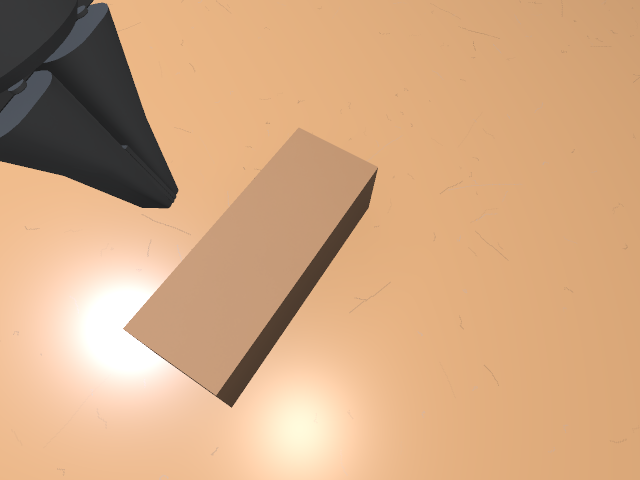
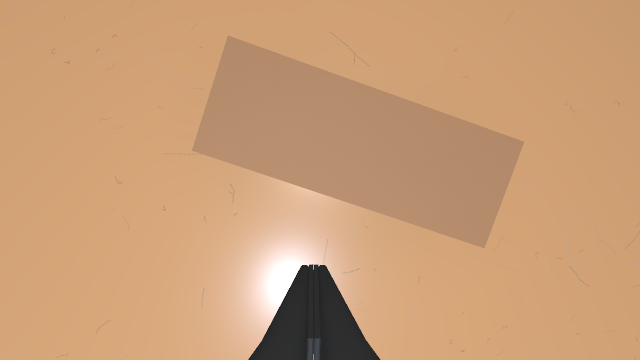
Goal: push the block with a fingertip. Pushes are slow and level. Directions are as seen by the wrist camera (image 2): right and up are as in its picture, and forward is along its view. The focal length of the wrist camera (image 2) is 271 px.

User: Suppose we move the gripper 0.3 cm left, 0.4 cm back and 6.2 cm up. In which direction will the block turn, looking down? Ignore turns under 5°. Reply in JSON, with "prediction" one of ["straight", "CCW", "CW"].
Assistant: {"prediction": "CW"}

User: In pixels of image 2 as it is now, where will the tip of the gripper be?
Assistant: [304, 132]

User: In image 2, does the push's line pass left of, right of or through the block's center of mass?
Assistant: Left of it

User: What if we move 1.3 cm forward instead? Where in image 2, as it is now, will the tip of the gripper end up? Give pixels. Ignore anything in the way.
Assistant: [313, 269]
